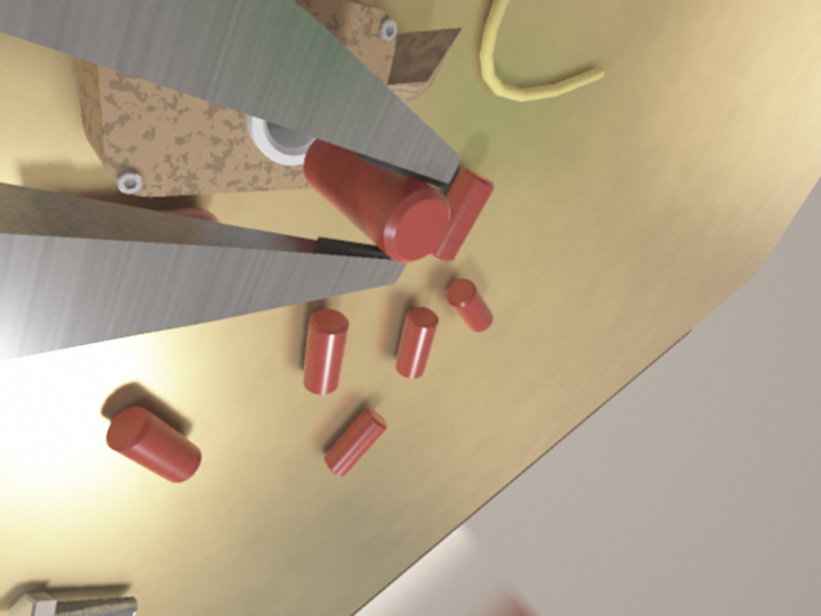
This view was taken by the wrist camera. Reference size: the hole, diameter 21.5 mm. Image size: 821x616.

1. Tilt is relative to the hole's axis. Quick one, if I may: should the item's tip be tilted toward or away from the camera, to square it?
Toward
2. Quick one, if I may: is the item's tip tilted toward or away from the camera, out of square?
Away
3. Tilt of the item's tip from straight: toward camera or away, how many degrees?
Away, 5°
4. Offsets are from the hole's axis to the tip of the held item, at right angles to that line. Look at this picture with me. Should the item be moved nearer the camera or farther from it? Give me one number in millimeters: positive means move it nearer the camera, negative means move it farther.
+4.5 mm
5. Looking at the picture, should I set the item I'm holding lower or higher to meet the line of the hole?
higher
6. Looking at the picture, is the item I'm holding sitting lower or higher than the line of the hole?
lower
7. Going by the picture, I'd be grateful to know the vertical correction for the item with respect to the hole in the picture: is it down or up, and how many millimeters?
Up, 4.3 mm
